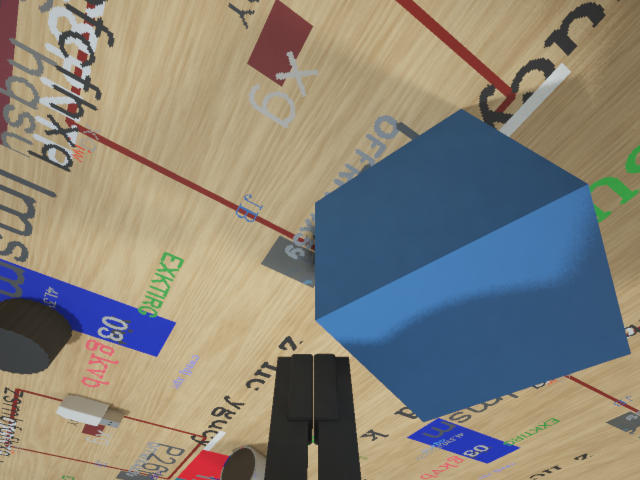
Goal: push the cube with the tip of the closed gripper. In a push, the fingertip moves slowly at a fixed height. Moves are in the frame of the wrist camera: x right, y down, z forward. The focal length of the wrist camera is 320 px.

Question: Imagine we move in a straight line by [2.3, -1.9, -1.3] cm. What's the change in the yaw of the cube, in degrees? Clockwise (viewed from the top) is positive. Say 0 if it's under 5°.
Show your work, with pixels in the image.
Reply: The push goes from [313, 367] to [389, 320].
In the image, it goes mostly right.
The center of mass is at [442, 263]. Projected to the push's height, it's at [468, 312].
The push's line passes above the center of mass.
Pushing right, above the center of mass, turns it clockwise.
Answer: 14
